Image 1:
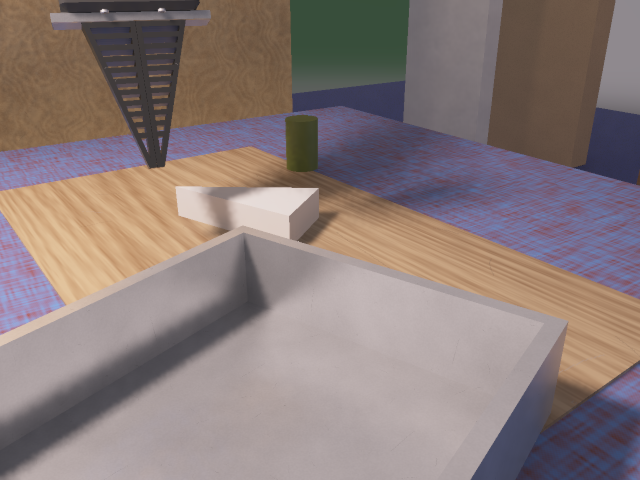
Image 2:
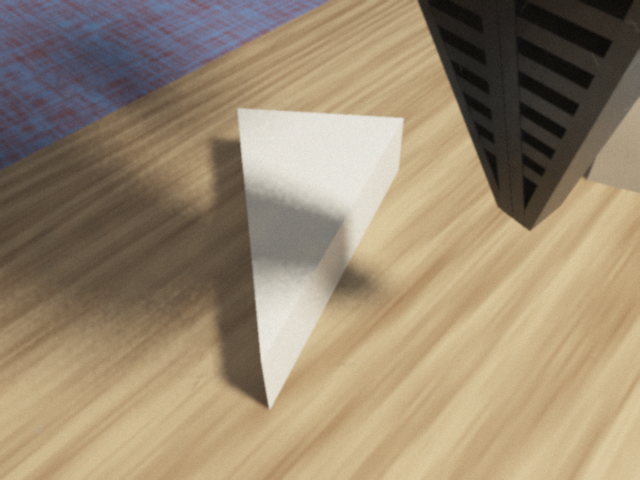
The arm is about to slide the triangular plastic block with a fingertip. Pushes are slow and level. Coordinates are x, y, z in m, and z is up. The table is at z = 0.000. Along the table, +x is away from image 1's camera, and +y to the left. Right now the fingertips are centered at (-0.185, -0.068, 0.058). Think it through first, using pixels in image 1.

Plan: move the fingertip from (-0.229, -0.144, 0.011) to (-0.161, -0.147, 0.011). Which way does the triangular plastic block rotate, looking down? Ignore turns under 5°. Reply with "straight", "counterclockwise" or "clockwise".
Center of mass: (260, 211)
Path: (270, 261) to (282, 220)
Looking along the push, its line passes 0.018 m right of the center of mass.
Pushing on the right turns it counterclockwise.
Answer: counterclockwise
